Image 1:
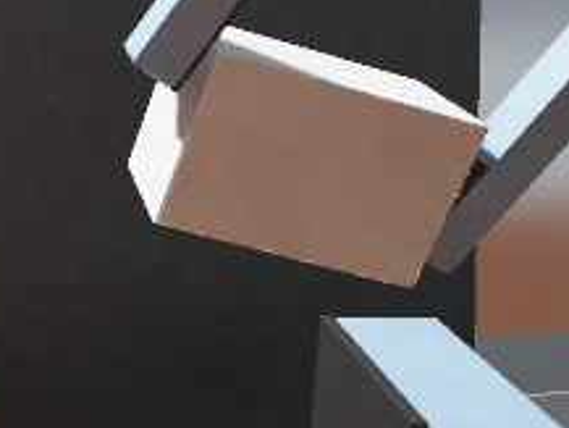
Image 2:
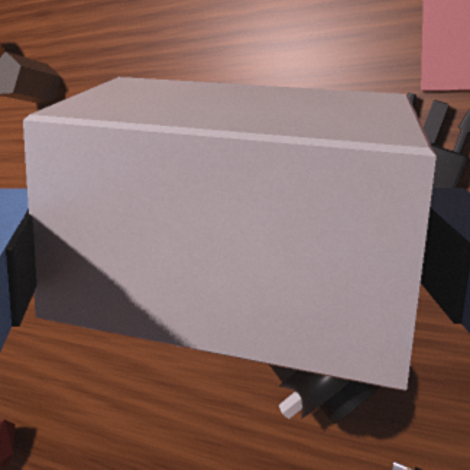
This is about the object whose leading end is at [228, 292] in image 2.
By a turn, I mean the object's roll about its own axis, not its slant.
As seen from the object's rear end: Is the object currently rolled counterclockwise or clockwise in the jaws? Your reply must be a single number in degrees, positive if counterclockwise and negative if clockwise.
-18

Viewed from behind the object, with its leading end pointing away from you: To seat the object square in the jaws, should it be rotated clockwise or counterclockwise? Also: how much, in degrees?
18 degrees counterclockwise

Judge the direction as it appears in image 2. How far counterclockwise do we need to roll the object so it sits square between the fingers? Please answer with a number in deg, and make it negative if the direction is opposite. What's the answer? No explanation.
18

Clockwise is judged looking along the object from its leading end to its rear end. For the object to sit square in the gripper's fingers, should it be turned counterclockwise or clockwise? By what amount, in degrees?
18 degrees clockwise
